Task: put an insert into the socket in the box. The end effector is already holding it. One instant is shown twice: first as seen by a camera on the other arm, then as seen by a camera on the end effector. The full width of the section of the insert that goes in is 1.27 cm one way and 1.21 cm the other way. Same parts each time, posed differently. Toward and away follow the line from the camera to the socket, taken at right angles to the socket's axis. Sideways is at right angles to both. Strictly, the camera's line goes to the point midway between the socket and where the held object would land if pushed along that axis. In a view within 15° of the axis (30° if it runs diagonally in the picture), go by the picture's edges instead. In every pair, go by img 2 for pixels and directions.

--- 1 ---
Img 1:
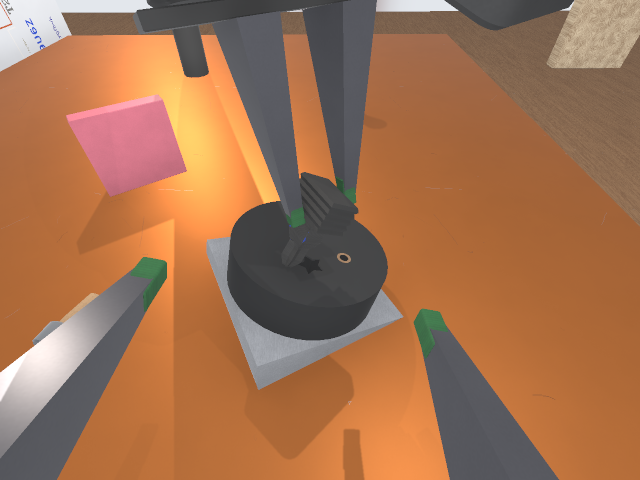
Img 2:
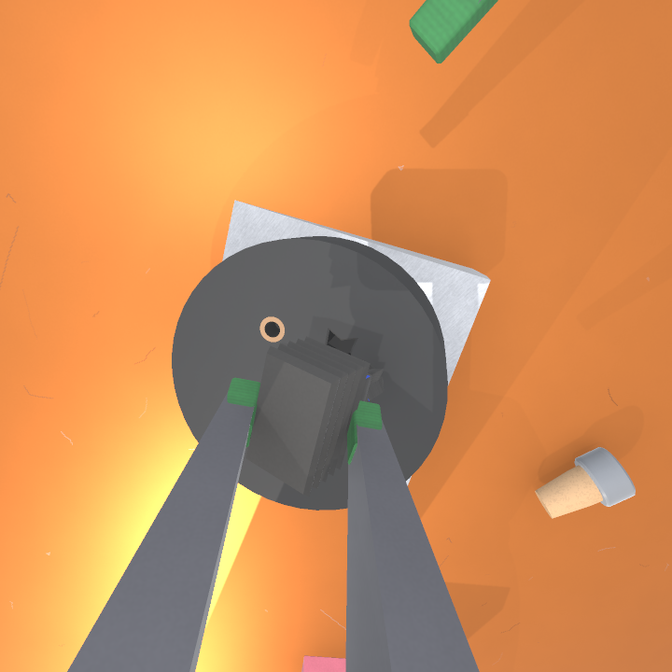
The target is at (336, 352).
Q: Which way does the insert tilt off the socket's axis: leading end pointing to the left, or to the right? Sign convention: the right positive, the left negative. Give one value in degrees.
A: 17
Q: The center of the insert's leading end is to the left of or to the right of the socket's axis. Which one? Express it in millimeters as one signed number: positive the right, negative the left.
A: 16.1
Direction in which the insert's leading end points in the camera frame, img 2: [0.50, -0.14, 0.85]

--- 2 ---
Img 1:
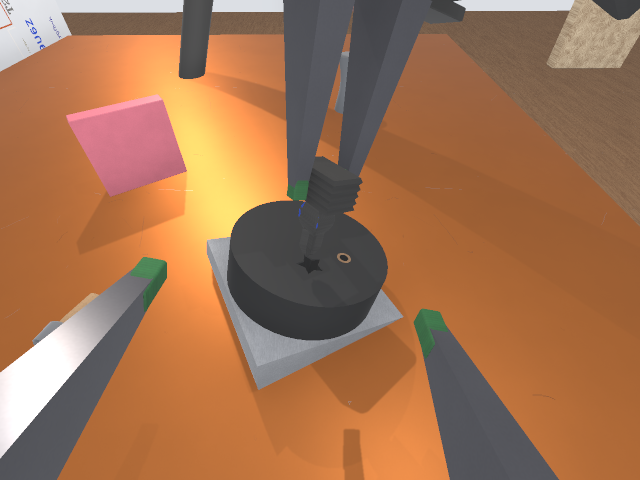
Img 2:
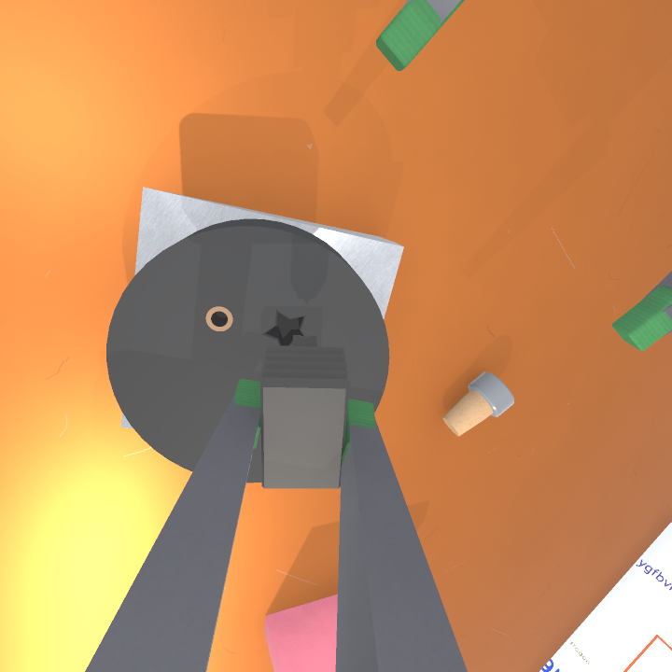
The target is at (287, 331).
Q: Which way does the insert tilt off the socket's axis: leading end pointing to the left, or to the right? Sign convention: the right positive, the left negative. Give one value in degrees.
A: 4
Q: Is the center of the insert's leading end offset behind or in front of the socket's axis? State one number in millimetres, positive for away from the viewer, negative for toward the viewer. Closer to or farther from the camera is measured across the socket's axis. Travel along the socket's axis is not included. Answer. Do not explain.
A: 0.5
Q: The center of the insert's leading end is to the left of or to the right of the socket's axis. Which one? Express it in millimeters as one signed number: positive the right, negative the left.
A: 5.8
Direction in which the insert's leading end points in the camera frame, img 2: [-0.06, -0.42, 0.90]

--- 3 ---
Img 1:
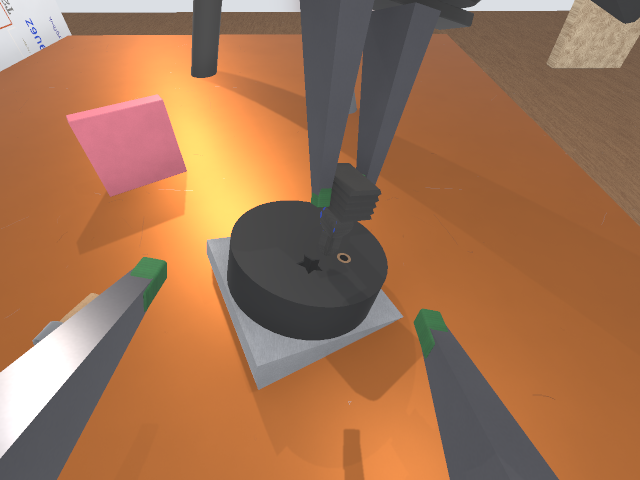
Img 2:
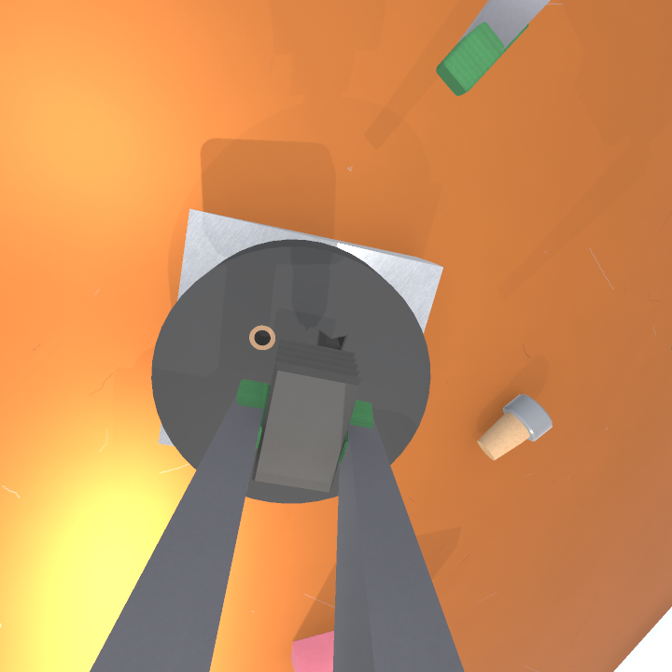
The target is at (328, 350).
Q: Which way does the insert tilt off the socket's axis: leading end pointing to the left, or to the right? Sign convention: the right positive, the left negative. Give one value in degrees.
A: 1
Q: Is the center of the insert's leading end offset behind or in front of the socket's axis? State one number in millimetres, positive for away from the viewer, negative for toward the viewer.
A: -2.9
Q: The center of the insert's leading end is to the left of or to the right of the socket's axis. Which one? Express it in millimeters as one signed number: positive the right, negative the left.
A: -8.3
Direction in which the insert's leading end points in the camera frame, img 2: [-0.05, -0.32, 0.95]
